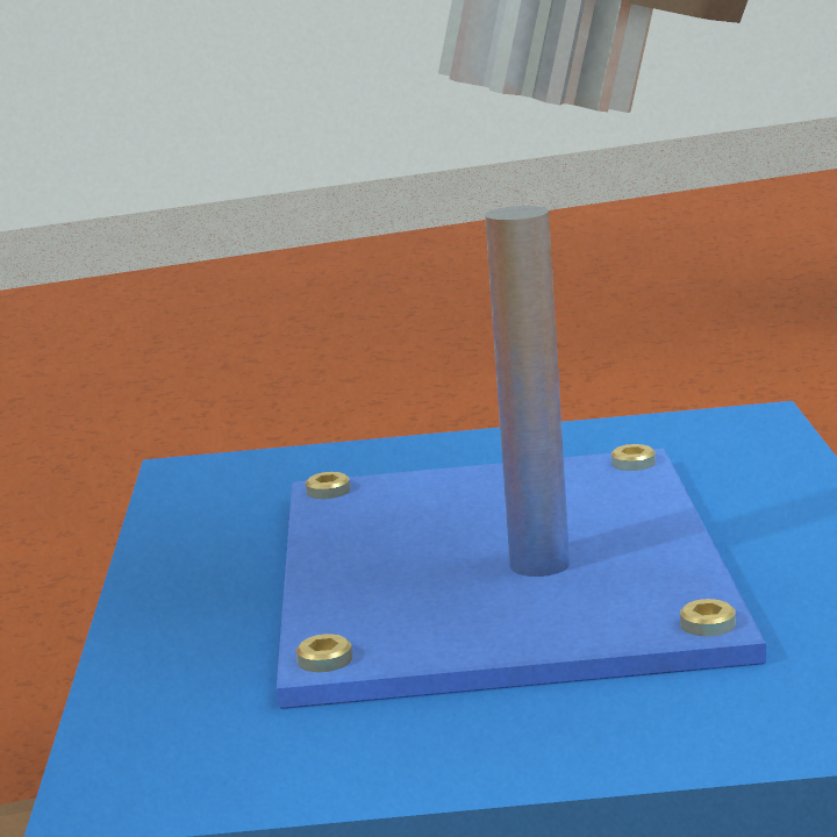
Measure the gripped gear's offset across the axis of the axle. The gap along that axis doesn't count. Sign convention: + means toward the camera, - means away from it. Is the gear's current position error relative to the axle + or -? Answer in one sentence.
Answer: The error is +.
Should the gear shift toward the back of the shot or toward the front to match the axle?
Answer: Toward the back
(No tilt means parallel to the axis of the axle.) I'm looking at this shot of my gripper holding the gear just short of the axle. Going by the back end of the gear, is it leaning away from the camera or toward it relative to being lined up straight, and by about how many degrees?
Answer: Away from the camera, 3.3°
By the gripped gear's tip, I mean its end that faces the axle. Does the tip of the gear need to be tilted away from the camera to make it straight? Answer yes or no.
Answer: yes
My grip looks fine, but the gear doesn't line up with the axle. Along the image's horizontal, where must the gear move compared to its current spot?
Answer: To the left of it.
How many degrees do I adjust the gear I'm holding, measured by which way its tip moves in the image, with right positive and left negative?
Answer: 15.2°
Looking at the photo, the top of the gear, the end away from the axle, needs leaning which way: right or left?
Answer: left
